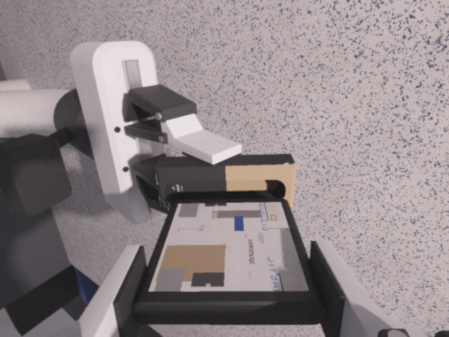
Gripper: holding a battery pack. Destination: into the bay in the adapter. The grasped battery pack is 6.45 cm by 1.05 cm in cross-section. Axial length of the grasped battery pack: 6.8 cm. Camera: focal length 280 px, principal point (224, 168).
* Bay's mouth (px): (224, 192)
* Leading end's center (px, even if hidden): (229, 206)
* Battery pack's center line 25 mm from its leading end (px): (229, 234)
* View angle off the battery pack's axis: 31 degrees
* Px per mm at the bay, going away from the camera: 1.5
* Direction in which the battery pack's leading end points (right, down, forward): [0.02, -0.39, 0.92]
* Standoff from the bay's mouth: 9 mm
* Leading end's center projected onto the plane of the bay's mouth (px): (229, 197)
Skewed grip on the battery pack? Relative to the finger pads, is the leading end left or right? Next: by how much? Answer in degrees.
2 degrees right
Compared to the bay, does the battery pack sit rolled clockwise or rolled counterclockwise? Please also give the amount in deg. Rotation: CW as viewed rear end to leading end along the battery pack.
0 degrees
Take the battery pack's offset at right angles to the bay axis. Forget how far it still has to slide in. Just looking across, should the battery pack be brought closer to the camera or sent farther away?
closer
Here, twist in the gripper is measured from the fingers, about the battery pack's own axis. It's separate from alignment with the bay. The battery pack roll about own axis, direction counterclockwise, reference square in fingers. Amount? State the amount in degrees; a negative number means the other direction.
0
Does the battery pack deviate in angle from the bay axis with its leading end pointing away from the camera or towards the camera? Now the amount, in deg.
2 degrees away
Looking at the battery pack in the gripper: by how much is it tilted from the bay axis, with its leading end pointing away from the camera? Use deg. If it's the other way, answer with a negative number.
2
